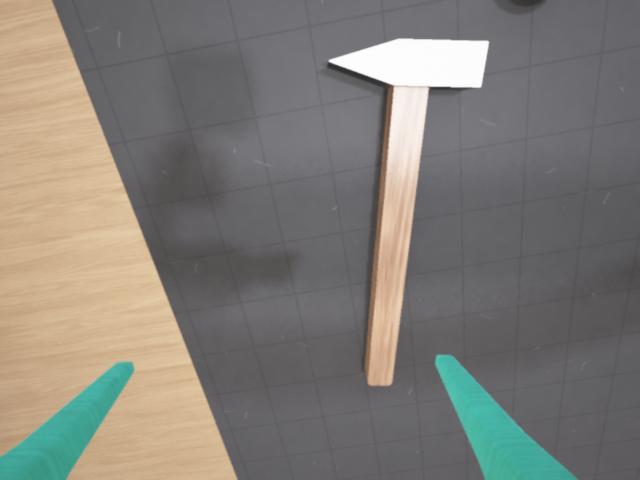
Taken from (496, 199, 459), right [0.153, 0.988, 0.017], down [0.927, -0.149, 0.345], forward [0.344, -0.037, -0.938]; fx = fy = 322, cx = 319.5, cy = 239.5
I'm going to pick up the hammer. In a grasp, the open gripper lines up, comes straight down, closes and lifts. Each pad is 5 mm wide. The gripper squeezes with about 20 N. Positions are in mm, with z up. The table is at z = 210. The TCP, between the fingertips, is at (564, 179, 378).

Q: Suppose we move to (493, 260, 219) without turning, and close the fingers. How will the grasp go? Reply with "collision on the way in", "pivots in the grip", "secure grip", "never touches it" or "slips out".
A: secure grip

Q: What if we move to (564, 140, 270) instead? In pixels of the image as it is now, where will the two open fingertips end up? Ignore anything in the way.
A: (163, 251) and (311, 249)

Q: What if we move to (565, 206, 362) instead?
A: (233, 324) and (494, 319)

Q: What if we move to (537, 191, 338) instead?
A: (193, 234) and (427, 231)

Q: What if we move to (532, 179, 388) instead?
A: (67, 290) and (445, 284)
